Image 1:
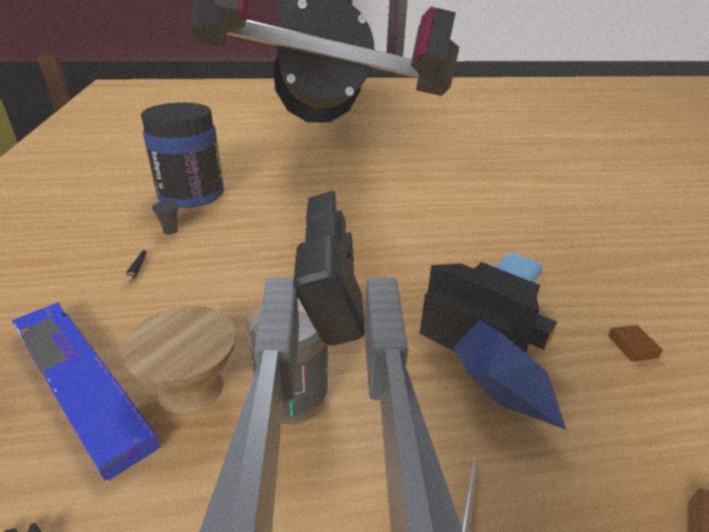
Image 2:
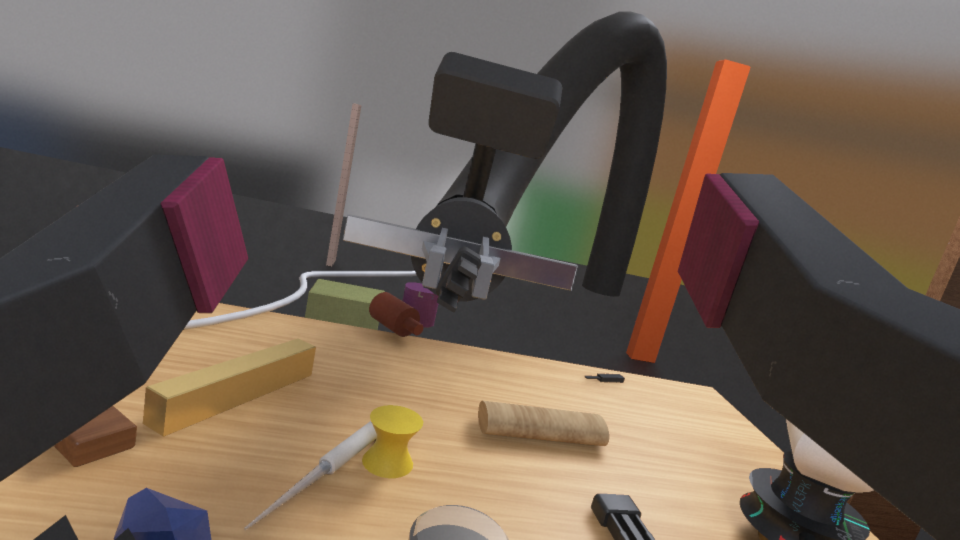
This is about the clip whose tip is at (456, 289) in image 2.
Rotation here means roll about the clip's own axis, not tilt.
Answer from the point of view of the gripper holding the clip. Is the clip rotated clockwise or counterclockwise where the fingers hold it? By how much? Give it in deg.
19.3° counterclockwise

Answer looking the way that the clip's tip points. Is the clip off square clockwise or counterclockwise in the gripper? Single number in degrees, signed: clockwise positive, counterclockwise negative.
-19.3

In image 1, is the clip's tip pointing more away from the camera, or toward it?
Away

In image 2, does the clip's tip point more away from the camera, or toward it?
Toward

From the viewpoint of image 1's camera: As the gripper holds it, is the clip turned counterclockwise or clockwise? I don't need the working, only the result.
Counterclockwise
